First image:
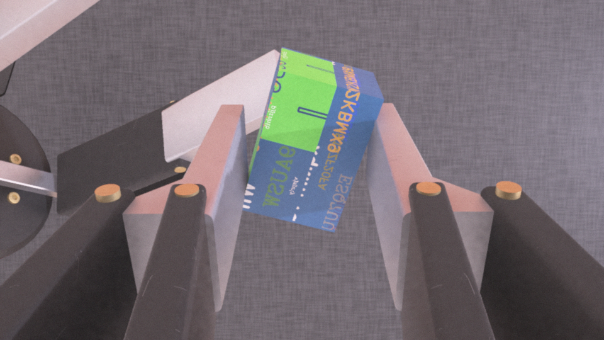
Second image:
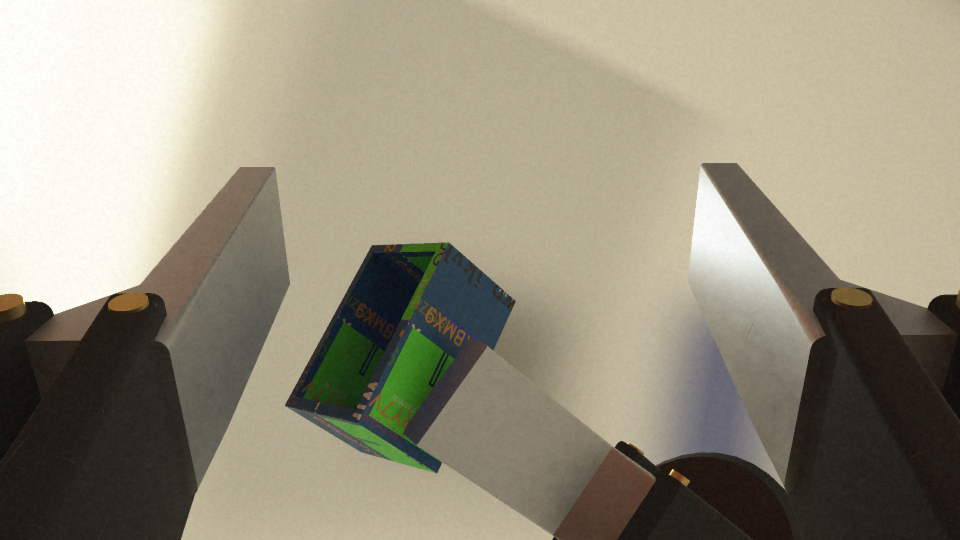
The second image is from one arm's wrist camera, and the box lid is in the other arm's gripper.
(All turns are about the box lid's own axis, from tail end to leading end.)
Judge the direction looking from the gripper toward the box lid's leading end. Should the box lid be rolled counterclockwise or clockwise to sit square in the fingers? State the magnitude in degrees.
17 degrees counterclockwise
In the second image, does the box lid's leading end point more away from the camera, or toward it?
toward
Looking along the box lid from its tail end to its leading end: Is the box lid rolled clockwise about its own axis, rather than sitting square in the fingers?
yes
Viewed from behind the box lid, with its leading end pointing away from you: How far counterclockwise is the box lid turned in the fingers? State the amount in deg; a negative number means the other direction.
-17
